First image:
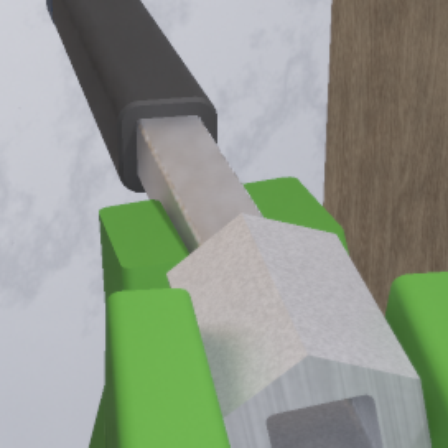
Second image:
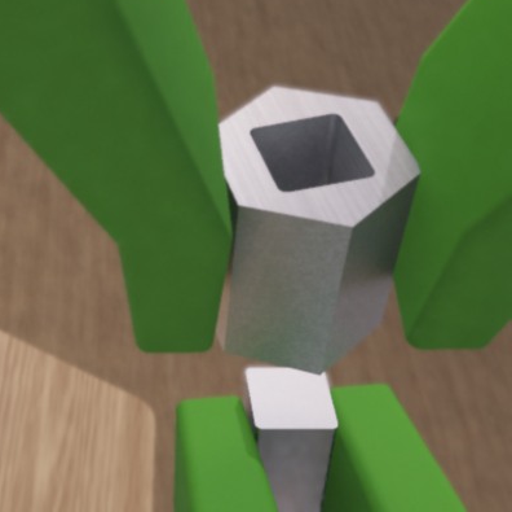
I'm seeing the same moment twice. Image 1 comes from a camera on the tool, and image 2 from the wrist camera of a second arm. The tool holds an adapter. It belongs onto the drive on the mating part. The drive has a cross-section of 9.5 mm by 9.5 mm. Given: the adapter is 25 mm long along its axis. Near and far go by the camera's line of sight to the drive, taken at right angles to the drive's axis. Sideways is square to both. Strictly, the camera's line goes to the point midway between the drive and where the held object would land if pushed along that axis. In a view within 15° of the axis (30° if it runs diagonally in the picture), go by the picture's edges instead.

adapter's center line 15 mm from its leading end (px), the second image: (299, 218)

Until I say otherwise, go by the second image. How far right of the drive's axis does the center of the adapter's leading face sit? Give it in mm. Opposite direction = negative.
-2

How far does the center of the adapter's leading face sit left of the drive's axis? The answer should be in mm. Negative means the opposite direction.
2
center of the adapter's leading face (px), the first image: (258, 292)

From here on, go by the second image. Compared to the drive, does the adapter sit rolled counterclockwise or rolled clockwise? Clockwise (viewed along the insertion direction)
counterclockwise
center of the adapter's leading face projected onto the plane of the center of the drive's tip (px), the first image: (232, 246)

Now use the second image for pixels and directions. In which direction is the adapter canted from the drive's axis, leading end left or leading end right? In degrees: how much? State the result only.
1.4 degrees left

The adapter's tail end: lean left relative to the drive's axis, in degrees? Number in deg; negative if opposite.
-1.4
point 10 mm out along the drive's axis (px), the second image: (298, 341)
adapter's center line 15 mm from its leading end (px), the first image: (296, 377)

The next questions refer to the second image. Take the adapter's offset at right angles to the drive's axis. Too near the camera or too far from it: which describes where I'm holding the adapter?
Too far from it.
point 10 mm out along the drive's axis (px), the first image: (262, 318)
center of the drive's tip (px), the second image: (290, 397)
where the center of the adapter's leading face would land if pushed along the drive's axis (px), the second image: (277, 370)
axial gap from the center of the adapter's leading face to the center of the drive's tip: 12 mm

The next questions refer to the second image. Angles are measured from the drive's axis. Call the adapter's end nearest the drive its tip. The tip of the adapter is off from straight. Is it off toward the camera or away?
away
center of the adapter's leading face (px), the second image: (285, 303)
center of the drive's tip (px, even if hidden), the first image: (240, 278)
